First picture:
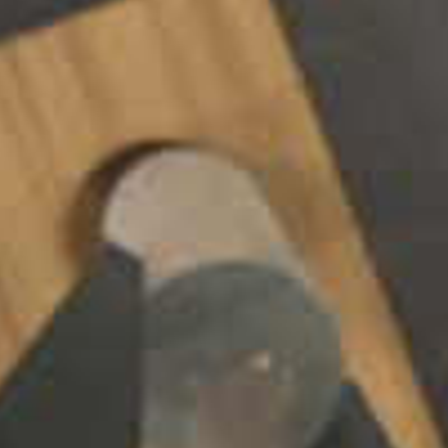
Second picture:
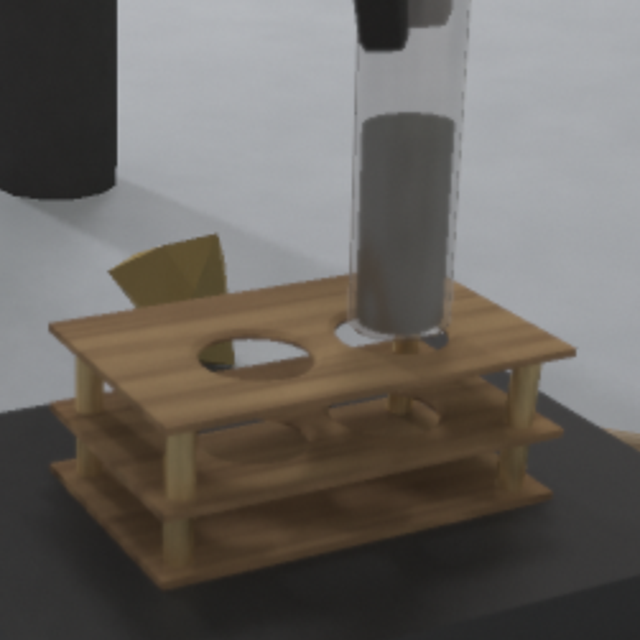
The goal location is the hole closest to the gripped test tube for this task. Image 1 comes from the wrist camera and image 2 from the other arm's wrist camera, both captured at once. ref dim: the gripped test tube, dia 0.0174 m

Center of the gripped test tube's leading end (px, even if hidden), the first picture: (185, 228)
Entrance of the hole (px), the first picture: (160, 230)
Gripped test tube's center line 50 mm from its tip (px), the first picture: (220, 338)
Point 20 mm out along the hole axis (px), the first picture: (174, 257)
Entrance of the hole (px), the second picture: (392, 329)
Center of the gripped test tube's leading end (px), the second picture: (398, 325)
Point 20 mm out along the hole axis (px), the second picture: (403, 216)
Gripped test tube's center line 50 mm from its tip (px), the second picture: (413, 19)
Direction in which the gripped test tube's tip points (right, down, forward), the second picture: [0.04, 0.86, 0.51]
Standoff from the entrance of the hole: 2 mm
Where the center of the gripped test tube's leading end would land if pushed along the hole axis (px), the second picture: (397, 335)
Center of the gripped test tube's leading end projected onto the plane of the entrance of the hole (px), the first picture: (184, 226)
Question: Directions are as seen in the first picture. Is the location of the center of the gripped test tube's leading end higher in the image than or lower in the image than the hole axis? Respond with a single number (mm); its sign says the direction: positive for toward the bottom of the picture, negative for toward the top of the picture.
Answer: 0
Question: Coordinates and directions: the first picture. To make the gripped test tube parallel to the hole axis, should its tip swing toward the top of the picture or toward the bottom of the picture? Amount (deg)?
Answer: Down, 3°
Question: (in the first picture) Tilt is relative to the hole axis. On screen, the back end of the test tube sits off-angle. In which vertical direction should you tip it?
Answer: Up
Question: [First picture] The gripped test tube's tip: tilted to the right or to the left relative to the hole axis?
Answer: Right
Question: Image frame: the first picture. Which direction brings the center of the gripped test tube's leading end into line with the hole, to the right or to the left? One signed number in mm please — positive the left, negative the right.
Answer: 3
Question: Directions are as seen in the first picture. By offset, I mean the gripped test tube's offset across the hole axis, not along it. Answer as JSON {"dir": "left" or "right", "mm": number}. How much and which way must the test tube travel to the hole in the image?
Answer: {"dir": "left", "mm": 3}
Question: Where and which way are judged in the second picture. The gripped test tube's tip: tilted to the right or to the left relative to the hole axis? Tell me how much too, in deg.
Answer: Right, 3°
